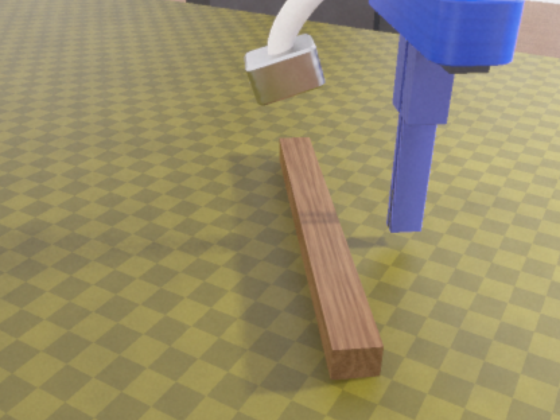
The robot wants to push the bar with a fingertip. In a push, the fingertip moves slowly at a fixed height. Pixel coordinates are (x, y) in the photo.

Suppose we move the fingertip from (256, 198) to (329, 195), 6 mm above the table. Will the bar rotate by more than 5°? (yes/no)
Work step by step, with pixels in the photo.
In the photo, it goes mostly right.
The center of mass is at (317, 227).
The push's line passes above the center of mass.
Pushing right, above the center of mass, turns it clockwise.
Answer: yes
